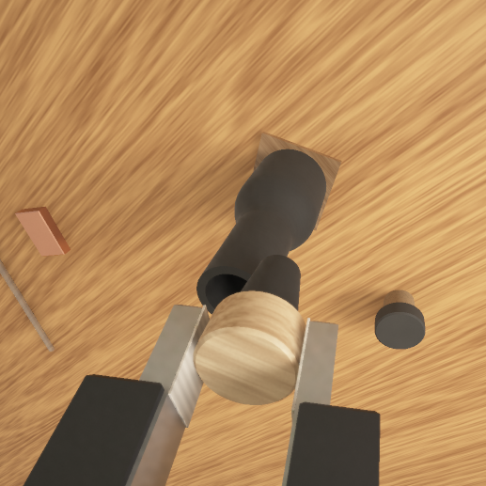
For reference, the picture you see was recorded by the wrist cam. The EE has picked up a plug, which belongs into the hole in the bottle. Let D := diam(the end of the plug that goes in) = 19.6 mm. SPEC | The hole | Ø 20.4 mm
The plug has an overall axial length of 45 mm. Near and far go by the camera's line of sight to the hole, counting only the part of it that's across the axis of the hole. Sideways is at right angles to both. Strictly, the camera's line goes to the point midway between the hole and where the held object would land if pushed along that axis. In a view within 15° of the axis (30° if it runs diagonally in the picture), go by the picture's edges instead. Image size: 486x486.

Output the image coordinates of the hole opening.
(231, 296)

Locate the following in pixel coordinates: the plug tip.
(279, 273)

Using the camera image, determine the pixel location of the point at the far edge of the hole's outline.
(224, 314)

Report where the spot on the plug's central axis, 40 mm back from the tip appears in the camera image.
(250, 355)

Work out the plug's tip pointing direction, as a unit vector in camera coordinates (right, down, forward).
[0.10, -0.53, 0.84]

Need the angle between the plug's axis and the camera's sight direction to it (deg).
35 degrees

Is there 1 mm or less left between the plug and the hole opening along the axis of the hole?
Yes

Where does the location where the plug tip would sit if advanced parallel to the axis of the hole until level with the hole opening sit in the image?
(279, 272)

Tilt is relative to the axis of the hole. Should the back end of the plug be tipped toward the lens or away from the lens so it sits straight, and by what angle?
Away from the lens, 2°

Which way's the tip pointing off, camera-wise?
Away from the camera.

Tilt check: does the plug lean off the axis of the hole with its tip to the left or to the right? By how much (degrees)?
Left, 1 degree

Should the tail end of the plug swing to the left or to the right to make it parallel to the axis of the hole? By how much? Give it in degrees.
Left, 1 degree

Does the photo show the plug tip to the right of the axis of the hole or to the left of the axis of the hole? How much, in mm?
Right, 11.7 mm

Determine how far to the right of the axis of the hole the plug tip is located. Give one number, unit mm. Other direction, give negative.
11.7

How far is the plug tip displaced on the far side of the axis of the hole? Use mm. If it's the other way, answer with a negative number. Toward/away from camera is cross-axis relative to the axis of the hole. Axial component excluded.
-19.6

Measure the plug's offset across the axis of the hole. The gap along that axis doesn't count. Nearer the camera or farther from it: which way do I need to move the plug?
Farther from it.
